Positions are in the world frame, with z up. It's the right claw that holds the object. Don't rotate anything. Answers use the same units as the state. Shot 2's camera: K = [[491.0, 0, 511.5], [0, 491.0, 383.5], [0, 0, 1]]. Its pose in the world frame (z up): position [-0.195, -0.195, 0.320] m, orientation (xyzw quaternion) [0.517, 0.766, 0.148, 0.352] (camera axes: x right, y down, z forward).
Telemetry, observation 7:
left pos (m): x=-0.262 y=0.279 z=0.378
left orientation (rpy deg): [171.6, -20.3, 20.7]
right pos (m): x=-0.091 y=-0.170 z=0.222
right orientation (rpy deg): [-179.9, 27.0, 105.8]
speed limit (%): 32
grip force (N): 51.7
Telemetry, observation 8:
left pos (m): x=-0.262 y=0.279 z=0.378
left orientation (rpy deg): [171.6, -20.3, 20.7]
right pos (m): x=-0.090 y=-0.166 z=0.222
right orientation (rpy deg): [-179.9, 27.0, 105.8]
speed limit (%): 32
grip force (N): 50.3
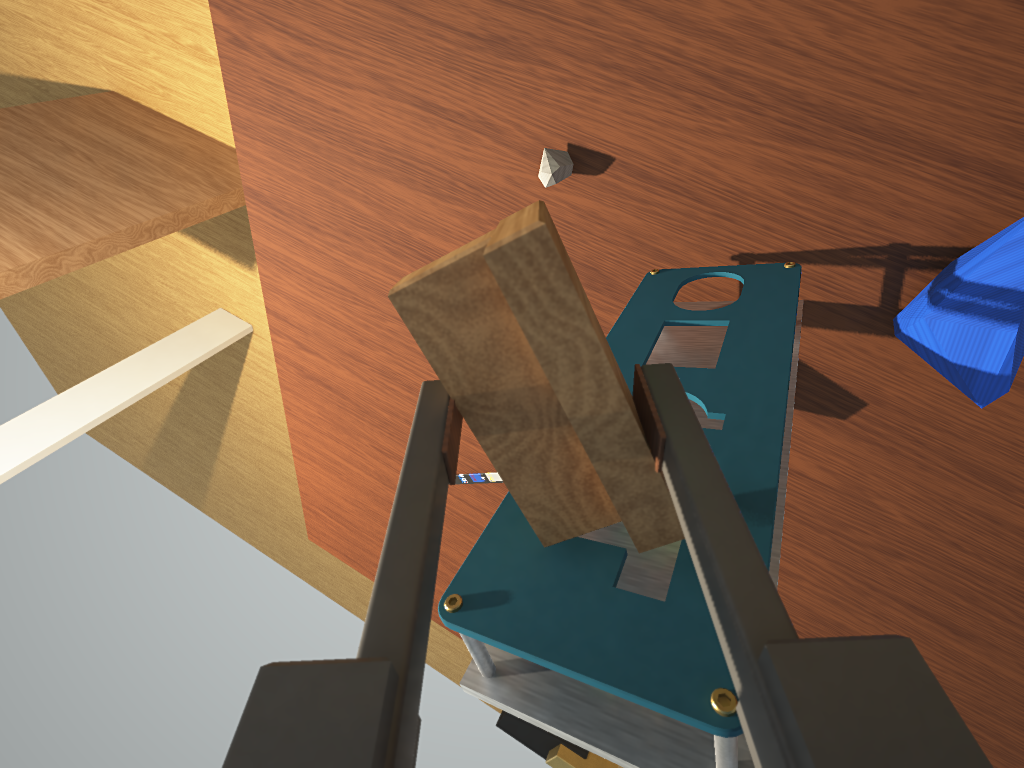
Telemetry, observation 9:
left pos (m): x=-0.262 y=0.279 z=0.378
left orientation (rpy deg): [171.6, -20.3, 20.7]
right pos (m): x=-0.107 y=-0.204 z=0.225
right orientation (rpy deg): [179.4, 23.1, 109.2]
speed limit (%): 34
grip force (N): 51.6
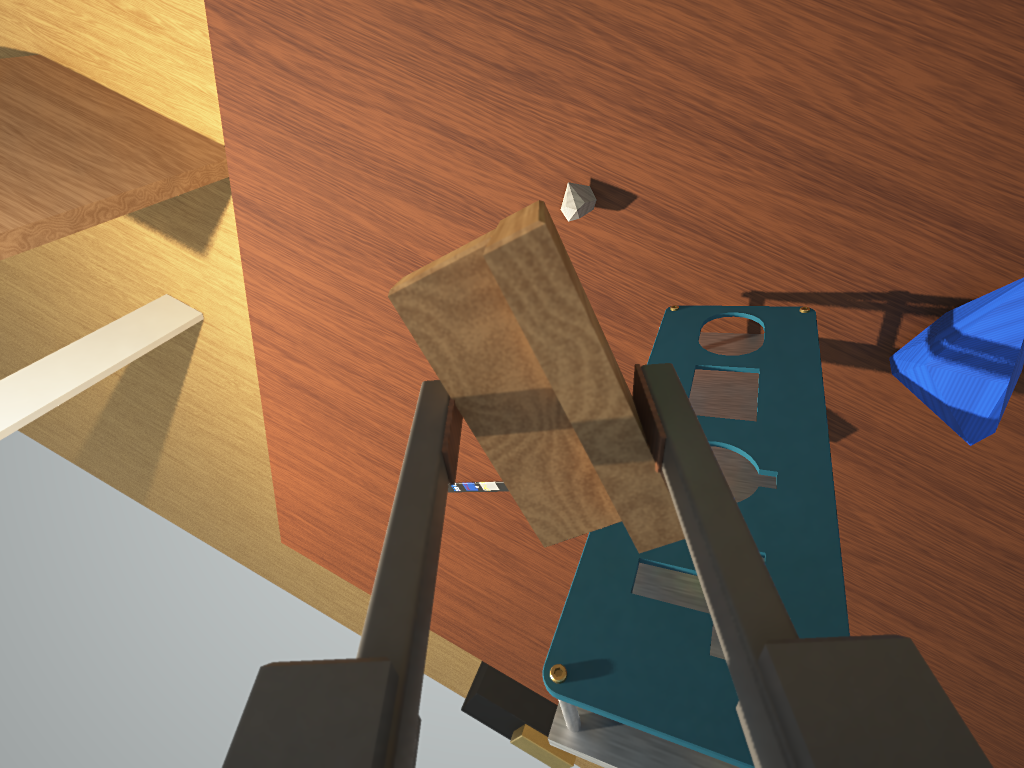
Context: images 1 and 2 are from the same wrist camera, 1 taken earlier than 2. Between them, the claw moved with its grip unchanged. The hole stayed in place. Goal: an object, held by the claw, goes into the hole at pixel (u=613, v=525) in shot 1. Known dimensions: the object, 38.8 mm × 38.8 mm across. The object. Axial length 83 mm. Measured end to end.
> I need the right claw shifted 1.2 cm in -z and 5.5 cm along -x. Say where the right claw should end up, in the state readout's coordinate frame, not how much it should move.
x=-0.162 y=-0.204 z=0.213
